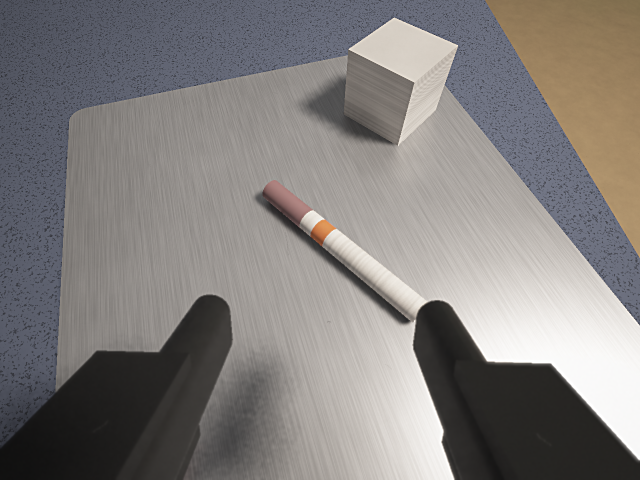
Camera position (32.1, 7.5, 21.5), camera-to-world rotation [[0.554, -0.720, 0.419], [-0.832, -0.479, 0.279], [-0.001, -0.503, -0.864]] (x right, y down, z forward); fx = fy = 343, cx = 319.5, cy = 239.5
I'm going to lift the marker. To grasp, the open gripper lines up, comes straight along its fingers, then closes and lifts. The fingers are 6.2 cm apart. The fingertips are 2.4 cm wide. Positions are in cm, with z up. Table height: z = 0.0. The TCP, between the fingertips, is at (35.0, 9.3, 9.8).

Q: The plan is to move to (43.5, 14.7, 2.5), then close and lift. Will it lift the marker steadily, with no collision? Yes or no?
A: No
